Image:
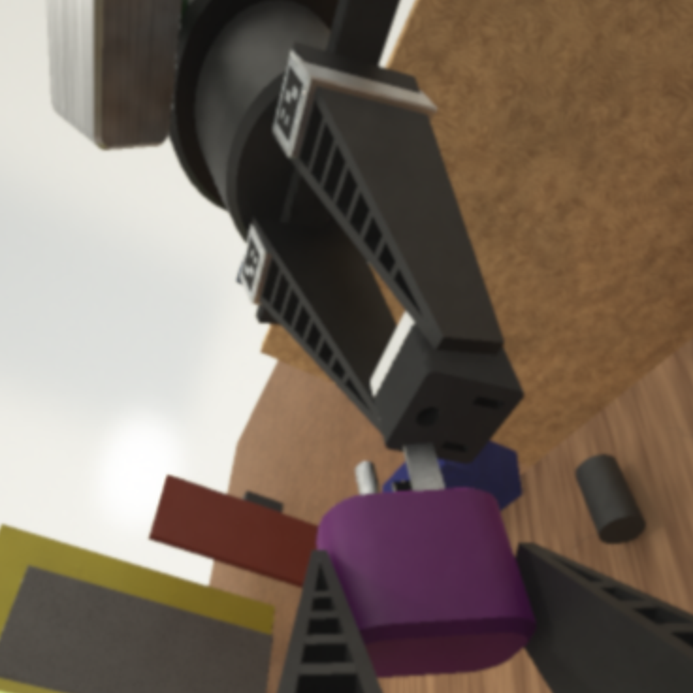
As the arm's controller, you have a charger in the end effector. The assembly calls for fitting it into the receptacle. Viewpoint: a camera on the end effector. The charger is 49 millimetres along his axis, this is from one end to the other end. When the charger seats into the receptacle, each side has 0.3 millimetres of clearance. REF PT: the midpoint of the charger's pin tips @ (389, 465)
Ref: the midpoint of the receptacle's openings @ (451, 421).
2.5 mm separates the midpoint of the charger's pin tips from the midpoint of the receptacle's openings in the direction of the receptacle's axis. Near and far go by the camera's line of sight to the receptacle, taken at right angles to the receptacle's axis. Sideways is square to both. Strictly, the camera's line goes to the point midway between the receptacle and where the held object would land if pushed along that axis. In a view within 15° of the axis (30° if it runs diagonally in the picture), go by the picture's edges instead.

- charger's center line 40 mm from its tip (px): (422, 615)
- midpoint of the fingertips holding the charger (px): (417, 582)
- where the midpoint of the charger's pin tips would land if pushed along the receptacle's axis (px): (387, 457)
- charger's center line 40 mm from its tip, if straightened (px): (421, 607)
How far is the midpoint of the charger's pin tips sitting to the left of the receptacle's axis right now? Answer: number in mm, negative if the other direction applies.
15.5
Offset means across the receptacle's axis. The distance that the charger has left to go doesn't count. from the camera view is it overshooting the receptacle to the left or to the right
to the left
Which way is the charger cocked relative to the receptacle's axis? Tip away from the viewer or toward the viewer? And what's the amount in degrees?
toward, 5 degrees
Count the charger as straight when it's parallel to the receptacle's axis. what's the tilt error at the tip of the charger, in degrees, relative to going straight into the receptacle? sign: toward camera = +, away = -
+5°
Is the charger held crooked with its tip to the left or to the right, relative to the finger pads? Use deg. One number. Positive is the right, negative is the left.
-2
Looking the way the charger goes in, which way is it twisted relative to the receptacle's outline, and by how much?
Counterclockwise, 16°
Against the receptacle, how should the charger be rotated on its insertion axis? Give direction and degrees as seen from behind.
Clockwise 16°
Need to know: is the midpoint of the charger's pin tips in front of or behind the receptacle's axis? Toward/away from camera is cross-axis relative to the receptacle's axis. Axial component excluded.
behind
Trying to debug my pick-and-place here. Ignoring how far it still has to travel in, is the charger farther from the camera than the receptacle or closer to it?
Farther
